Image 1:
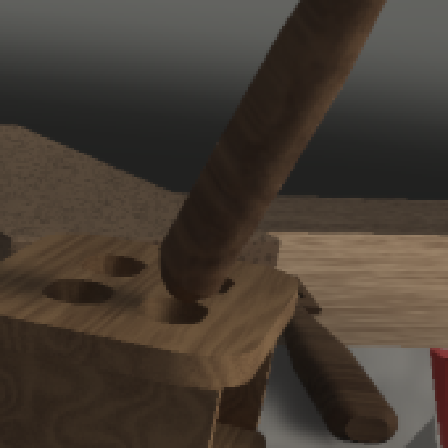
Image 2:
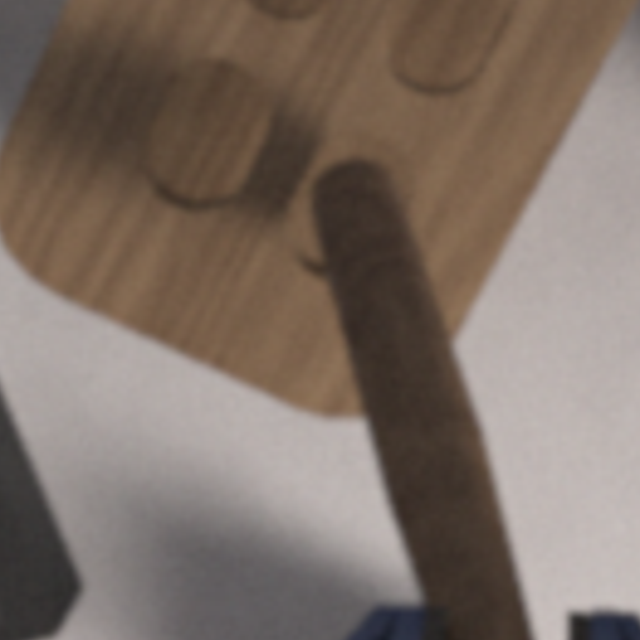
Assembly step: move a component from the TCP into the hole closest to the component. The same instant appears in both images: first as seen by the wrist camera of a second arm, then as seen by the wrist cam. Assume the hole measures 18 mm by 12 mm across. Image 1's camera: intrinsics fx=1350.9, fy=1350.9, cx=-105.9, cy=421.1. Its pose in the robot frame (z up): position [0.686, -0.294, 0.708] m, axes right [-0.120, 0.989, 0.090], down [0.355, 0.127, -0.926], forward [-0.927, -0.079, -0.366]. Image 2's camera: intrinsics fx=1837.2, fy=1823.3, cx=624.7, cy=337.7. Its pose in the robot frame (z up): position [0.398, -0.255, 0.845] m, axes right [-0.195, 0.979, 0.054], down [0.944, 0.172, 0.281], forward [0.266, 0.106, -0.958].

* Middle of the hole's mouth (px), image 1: (172, 310)
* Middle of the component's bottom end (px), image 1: (178, 286)
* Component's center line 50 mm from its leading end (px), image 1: (320, 41)
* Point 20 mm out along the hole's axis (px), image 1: (191, 202)
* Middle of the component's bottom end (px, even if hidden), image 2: (353, 201)
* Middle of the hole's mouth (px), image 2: (349, 207)
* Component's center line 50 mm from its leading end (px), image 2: (439, 483)
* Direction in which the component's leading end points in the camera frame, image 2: [-0.27, -0.56, 0.78]
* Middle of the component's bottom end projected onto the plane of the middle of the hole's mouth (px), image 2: (356, 194)
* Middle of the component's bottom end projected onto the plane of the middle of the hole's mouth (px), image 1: (174, 308)

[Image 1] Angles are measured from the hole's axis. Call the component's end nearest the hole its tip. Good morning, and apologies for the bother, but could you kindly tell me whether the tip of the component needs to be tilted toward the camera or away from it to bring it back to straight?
Toward

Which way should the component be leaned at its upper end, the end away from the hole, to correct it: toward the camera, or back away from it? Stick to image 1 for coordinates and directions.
Back away from it

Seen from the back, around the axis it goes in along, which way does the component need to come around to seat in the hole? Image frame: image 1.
Clockwise

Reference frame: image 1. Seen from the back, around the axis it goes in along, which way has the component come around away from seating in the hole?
Counterclockwise

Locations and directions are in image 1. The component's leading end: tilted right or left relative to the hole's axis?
Left

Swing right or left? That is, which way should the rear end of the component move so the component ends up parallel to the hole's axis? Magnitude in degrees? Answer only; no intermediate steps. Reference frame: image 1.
Left, 18.0 degrees

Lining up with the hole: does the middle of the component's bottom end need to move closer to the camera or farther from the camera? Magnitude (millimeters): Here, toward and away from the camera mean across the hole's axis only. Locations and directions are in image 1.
Closer, 1.7 mm

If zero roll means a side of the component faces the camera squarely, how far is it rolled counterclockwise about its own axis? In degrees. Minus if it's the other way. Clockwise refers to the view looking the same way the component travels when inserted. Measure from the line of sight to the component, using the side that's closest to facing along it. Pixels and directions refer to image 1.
33.3
